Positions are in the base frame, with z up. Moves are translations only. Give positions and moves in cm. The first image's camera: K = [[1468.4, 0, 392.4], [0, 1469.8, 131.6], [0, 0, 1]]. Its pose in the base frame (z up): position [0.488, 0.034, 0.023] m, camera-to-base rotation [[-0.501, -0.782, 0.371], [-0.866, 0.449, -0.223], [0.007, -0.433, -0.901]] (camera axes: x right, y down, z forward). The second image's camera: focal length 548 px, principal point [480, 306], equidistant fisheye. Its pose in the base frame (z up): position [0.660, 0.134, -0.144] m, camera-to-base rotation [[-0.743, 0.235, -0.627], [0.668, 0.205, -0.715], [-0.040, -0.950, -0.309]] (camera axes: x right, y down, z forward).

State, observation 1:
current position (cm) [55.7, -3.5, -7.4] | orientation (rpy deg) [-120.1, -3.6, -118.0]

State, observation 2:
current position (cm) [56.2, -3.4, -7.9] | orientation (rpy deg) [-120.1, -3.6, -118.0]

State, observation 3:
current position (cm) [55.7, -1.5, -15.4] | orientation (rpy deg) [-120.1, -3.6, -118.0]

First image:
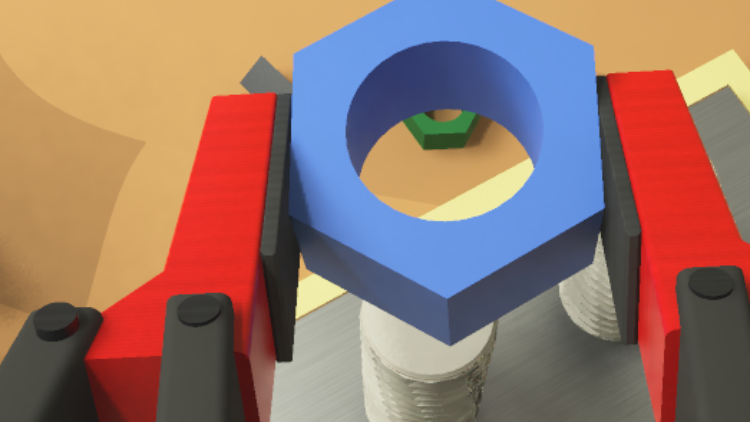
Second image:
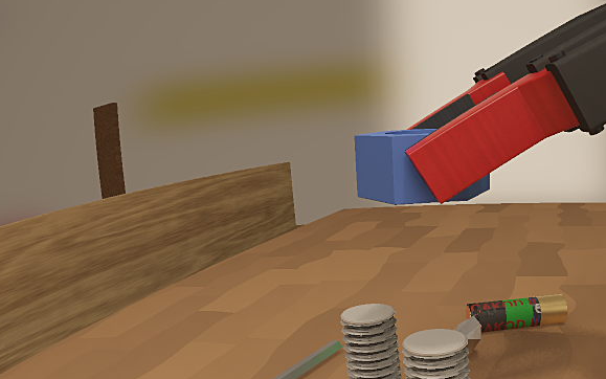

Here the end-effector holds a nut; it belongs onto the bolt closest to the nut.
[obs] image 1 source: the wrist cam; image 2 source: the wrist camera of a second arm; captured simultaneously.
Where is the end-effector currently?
[55.7, -1.5, -15.4]
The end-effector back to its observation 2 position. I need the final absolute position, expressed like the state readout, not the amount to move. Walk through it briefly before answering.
Now at [55.7, -1.5, -15.4]
Move by [0.5, -1.9, 7.5]
x: 55.7 + 0.5 = 56.2
y: -1.5 - 1.9 = -3.4
z: -15.4 + 7.5 = -7.9
Final answer: [56.2, -3.4, -7.9]
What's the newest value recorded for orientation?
[-120.1, -3.6, -118.0]
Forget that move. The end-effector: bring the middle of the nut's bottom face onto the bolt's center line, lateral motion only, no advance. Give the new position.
[55.7, -1.4, -15.4]
